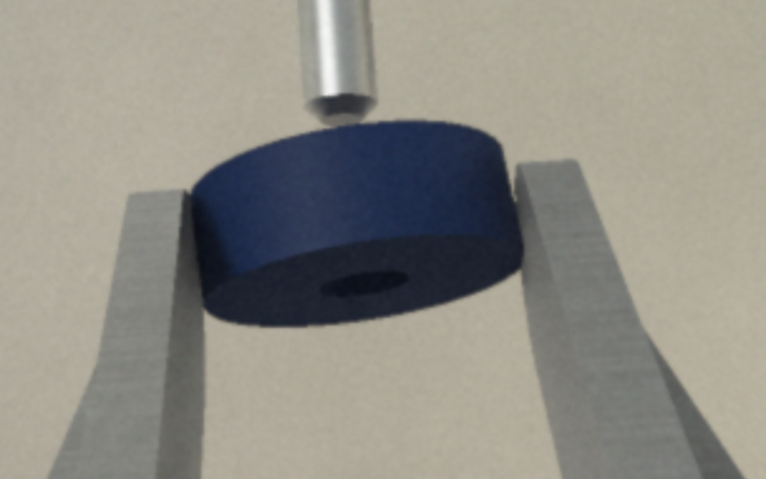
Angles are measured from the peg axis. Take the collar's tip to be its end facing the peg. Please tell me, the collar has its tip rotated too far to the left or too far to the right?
Too far to the left.

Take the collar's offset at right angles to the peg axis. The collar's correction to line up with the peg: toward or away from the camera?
Away

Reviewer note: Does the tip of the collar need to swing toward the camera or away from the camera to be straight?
The tip needs to swing 2° toward the camera.

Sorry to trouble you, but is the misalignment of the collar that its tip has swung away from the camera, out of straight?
Yes
